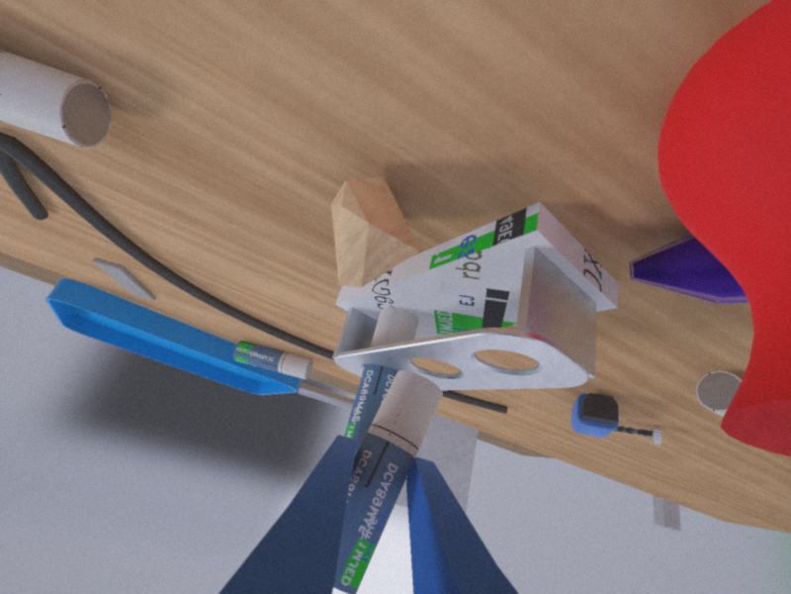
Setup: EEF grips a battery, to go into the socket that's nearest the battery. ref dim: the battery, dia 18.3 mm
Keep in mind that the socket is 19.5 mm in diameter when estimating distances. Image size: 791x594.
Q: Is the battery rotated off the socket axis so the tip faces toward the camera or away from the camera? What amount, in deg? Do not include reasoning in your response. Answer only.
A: away, 3°
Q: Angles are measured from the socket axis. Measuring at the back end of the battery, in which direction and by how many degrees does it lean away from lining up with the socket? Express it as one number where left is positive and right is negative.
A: +12°
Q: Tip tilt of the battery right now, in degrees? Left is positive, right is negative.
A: -12°
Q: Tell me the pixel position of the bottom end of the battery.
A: (420, 382)
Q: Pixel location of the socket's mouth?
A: (434, 369)
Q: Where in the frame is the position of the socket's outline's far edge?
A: (433, 375)
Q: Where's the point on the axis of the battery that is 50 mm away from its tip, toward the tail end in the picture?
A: (353, 524)
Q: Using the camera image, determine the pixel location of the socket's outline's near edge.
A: (437, 361)
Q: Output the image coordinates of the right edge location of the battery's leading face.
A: (443, 393)
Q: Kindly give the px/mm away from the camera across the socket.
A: 0.8
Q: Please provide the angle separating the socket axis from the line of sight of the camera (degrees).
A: 73°
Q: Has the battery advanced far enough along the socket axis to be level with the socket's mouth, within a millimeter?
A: no
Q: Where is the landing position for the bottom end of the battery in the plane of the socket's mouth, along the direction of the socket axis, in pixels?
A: (423, 367)
